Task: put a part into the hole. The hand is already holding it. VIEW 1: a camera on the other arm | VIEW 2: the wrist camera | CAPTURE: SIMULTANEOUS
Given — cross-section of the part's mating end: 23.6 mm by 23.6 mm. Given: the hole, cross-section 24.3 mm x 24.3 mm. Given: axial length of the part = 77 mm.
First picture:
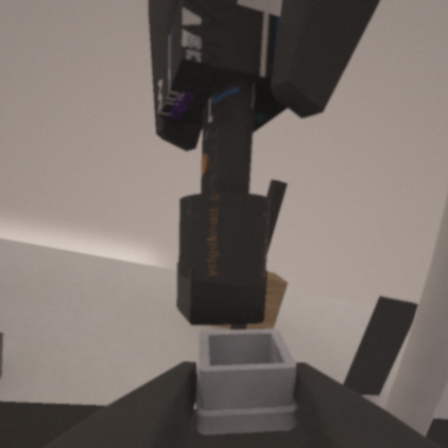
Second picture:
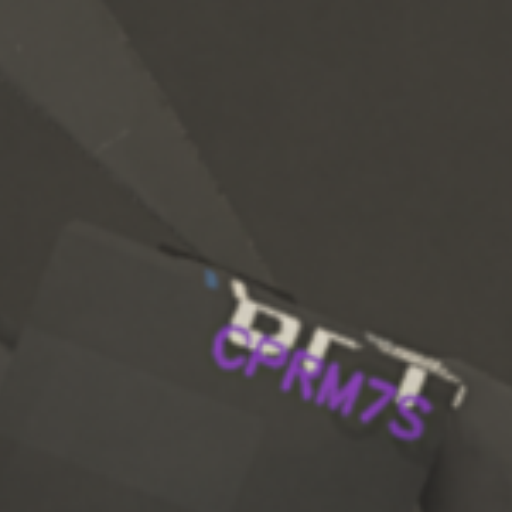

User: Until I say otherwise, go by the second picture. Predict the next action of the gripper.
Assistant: Tilt the part's back end 5 degrees left and 7 degrees up in the image, pivoting on its leading end. Turn it 13 degrees clockwise, as seen from its back end. Move the part 0.4 cm left and 0.8 cm down in the image. Then slide it straight in.

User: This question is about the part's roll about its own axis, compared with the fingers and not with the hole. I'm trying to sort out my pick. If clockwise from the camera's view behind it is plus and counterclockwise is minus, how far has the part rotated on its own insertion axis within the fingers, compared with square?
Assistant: 21°

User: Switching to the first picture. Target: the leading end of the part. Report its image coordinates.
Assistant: (217, 316)

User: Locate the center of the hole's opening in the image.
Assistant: (243, 347)

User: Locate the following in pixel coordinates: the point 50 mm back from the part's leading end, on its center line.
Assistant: (224, 155)

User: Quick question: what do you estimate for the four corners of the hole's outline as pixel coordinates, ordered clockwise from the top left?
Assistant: (208, 334), (270, 332), (284, 362), (209, 365)

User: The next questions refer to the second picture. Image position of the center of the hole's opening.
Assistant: (183, 375)

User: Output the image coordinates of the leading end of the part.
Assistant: (199, 331)

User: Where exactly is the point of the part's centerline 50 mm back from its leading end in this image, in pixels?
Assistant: (199, 400)

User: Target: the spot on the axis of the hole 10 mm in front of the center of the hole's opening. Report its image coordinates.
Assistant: (177, 379)

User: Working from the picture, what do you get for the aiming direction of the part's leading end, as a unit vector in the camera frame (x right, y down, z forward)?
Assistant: [0.02, -0.06, 1.00]

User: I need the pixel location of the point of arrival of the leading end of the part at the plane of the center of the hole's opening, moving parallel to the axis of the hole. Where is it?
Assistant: (205, 328)

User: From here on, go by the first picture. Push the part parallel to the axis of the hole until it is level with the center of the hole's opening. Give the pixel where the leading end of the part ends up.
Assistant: (217, 350)

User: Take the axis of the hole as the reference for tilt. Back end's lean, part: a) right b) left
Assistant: a

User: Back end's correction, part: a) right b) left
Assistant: b

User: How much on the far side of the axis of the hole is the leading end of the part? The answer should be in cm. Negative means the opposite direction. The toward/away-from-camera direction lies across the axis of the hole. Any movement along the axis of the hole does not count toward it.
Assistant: -0.2

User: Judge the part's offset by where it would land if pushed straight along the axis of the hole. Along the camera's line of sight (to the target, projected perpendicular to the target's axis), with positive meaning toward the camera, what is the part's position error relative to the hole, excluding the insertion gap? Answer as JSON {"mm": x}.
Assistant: {"mm": 2}
